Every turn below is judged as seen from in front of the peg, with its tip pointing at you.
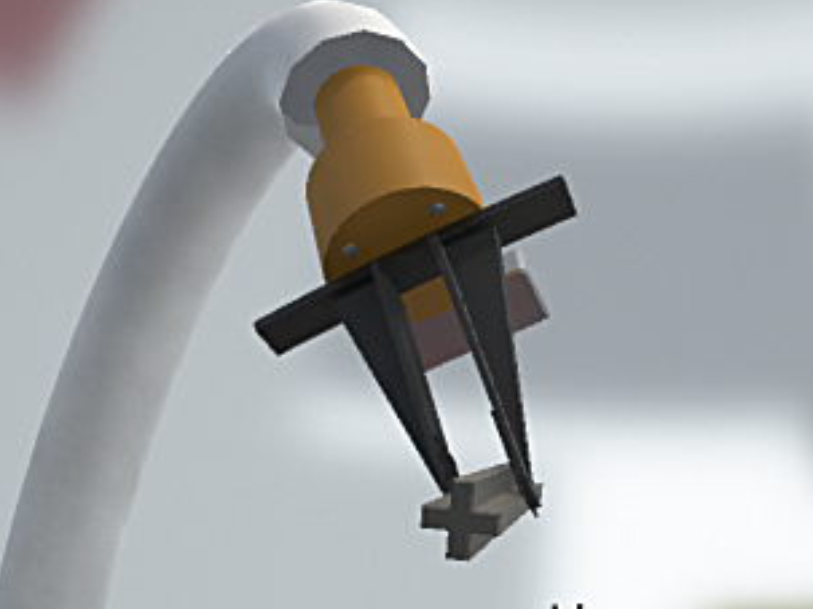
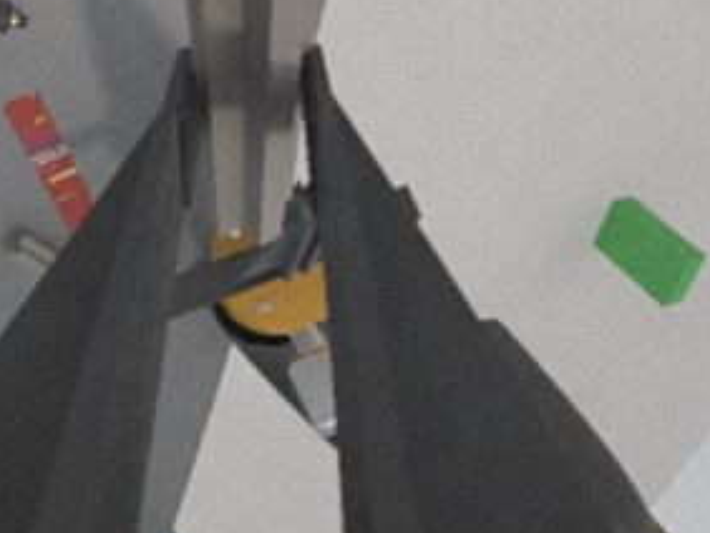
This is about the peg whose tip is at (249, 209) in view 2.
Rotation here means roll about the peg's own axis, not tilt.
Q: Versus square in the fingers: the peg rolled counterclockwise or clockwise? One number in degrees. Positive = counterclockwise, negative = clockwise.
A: -29
